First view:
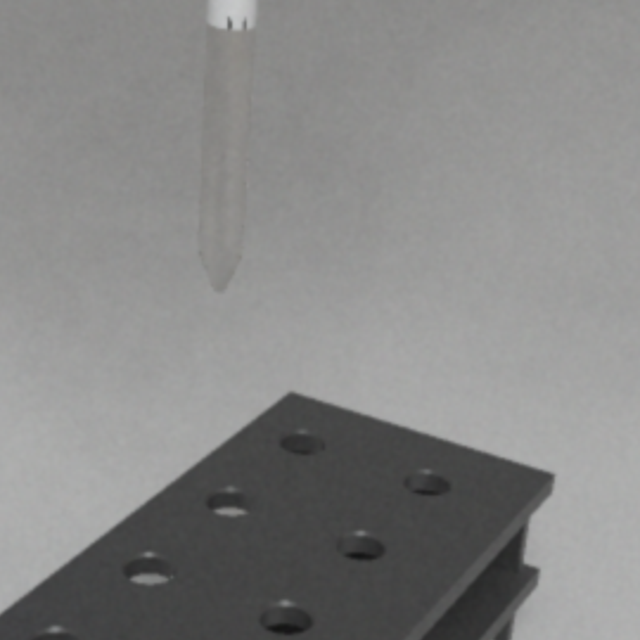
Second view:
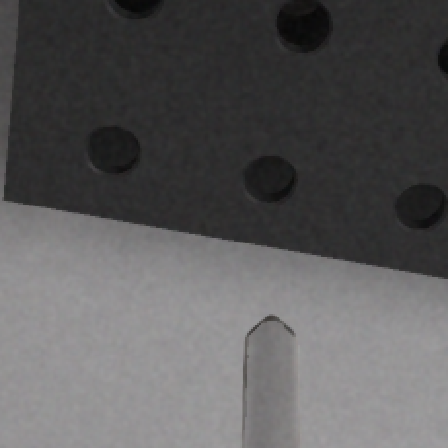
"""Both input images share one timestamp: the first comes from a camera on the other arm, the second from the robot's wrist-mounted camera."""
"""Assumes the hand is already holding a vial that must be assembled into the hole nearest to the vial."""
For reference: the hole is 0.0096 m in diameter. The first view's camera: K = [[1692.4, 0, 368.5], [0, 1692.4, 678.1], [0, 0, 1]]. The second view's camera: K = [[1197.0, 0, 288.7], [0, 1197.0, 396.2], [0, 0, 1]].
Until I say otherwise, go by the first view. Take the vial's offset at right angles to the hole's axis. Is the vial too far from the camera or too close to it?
Too far from the camera, by 1.2 mm.

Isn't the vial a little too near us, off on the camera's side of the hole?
No

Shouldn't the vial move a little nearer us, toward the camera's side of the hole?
Yes

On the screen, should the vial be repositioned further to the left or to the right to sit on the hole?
It should be repositioned further to the right.

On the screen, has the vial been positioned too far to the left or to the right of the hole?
It has been positioned too far to the left.
